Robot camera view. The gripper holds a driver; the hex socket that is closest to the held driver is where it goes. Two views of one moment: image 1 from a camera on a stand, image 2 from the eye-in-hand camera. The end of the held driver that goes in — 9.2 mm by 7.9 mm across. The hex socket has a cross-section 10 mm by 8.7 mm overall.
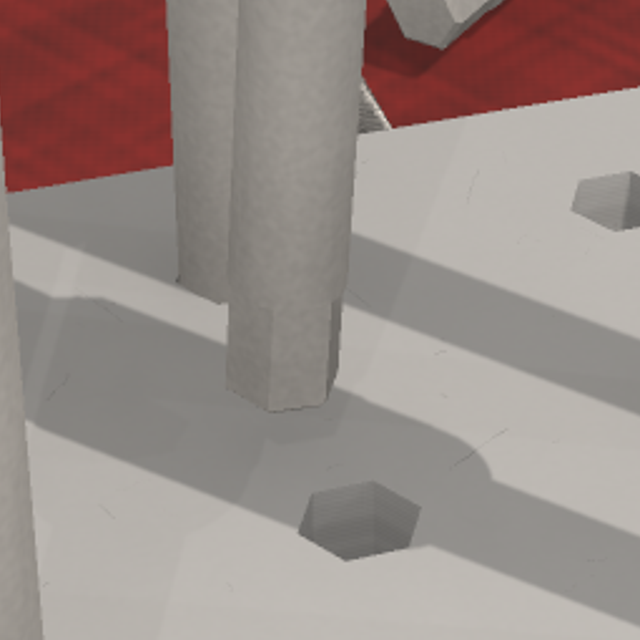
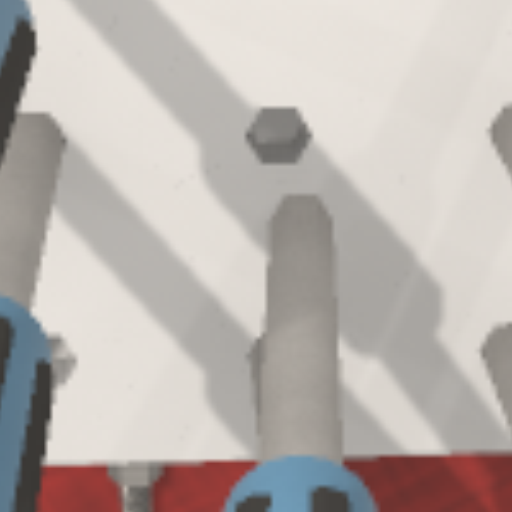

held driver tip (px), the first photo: (281, 385)
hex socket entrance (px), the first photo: (359, 520)
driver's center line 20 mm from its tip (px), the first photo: (293, 165)
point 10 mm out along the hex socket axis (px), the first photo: (359, 416)
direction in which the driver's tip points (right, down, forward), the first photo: [-0.11, 0.82, 0.56]
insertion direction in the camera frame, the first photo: [-0.05, 0.81, 0.59]
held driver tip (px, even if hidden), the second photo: (301, 219)
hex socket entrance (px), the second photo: (278, 136)
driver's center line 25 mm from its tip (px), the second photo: (301, 285)
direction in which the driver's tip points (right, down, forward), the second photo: [0.01, -0.37, 0.93]
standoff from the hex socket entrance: 6.0 mm
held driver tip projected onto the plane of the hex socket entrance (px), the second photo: (298, 205)
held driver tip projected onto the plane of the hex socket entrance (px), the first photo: (283, 445)

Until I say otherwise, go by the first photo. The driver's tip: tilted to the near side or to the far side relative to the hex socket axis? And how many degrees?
1 degree to the near side

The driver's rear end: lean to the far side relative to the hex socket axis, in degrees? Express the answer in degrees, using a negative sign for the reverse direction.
1

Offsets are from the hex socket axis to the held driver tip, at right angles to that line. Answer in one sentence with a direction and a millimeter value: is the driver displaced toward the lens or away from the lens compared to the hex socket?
It is displaced 9.5 mm away from the lens.

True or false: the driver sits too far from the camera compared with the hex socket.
True

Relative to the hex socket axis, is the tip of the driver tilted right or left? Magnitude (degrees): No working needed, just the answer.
4 degrees left

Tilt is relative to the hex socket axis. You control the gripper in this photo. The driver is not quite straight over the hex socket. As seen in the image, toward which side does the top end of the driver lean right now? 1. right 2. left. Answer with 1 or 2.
1

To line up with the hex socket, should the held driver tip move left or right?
right

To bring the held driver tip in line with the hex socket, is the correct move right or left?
right

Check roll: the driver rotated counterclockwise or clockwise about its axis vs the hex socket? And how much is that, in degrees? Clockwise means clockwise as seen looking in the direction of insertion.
0 degrees

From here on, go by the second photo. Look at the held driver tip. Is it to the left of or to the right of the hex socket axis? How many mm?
1.0 mm right

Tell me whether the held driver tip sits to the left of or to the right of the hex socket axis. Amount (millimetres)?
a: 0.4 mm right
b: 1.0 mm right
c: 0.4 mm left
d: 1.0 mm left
b
